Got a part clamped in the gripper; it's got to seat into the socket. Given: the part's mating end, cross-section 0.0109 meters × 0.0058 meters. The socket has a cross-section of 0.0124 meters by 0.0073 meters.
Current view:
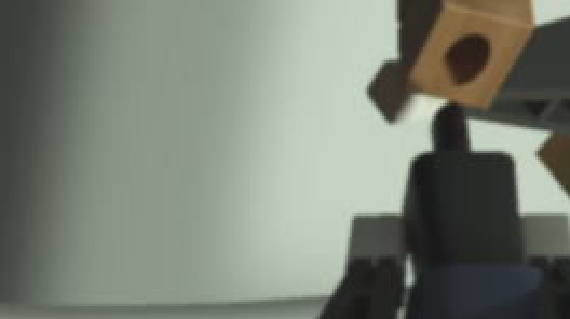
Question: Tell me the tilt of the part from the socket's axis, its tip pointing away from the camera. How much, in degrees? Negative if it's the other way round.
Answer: -1
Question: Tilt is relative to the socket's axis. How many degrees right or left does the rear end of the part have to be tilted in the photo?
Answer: 3° left.
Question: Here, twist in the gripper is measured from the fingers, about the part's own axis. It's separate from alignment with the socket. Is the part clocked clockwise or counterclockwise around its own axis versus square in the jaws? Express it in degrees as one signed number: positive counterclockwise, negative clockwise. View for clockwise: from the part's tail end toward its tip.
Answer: -9
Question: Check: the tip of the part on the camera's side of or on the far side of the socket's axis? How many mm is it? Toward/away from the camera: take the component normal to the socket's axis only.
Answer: far side, 7 mm
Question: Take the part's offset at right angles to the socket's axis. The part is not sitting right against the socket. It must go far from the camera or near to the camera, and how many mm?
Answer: Near to the camera, by 7 mm.
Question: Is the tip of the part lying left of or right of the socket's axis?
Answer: left
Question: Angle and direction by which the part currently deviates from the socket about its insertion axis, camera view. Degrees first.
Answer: 13° counterclockwise
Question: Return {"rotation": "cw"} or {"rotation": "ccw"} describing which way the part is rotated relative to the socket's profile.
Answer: {"rotation": "ccw"}
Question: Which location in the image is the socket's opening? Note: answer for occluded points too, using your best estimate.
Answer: (465, 60)
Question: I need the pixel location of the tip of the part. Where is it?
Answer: (448, 122)
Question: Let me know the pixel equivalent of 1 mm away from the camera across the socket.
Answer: 4.4
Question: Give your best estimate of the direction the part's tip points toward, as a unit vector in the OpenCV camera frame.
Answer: [-0.12, -0.84, 0.53]
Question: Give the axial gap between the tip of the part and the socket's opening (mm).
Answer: 7 mm
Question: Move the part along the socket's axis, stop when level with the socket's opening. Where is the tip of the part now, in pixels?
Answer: (446, 90)
